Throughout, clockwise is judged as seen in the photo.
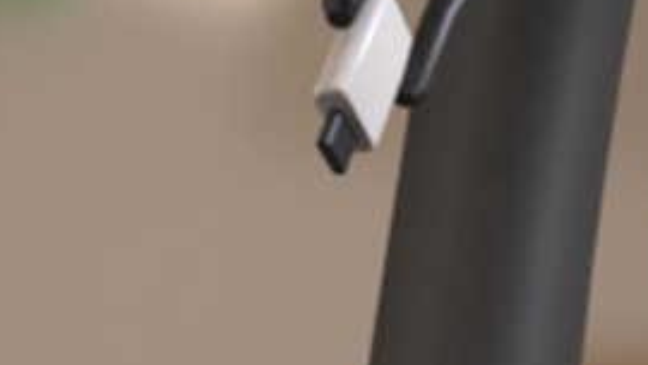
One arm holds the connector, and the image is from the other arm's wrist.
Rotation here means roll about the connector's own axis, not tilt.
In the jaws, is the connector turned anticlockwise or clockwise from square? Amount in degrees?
clockwise, 12.7°
